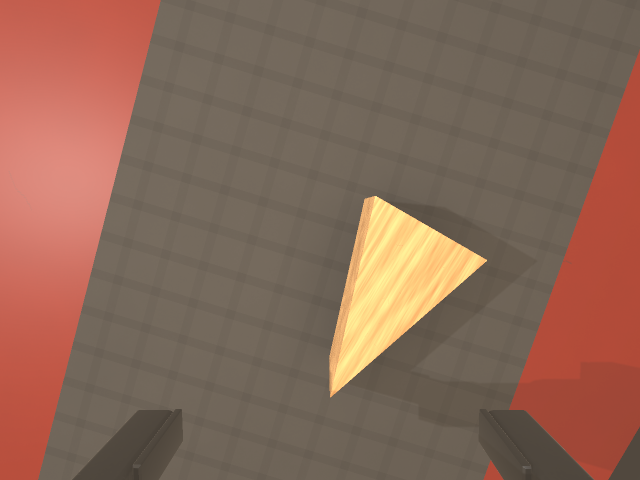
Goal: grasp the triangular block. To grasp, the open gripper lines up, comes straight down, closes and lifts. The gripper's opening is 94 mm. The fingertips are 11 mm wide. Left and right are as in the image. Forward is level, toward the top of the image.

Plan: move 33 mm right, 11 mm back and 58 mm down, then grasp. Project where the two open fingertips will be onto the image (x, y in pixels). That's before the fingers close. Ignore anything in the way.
(299, 379) and (499, 379)

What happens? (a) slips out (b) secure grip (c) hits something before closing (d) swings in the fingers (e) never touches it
b

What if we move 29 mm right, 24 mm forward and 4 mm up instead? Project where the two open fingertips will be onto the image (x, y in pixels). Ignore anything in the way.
(270, 356) and (583, 355)

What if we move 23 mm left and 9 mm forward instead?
(110, 396) and (405, 396)
